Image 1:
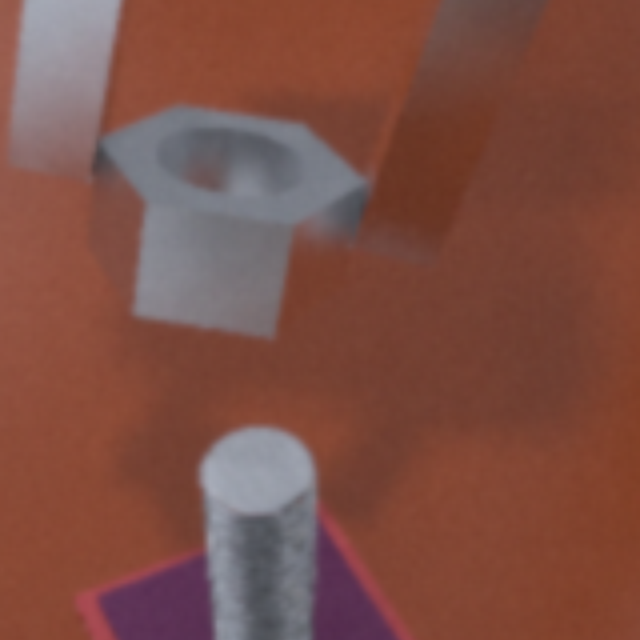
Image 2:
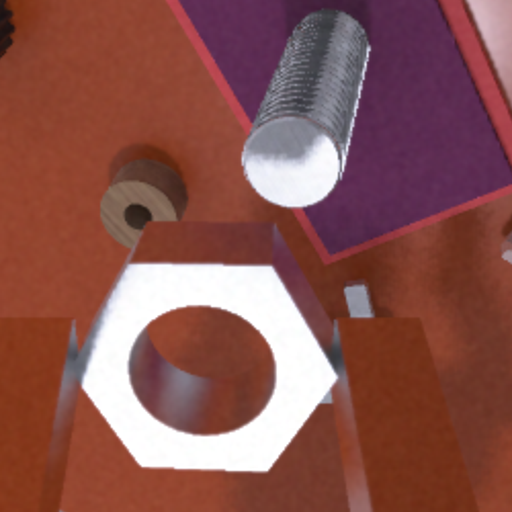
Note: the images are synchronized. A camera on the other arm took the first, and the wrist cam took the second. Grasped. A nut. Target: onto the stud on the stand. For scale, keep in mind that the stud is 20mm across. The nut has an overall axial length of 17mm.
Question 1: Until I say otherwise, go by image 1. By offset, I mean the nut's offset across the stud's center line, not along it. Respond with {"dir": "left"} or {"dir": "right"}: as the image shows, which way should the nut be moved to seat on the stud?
{"dir": "right"}
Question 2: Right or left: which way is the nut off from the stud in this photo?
It's off to the left.
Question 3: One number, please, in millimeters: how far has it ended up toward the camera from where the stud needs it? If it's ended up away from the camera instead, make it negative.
+1.9 mm
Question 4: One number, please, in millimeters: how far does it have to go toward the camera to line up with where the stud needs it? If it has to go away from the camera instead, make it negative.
-1.9 mm
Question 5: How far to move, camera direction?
1.9 mm away from the camera.
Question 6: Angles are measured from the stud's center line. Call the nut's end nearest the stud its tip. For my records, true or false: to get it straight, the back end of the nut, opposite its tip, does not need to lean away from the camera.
True
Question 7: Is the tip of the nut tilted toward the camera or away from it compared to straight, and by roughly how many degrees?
Toward the camera, 11°
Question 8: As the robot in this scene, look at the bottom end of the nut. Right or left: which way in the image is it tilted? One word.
left
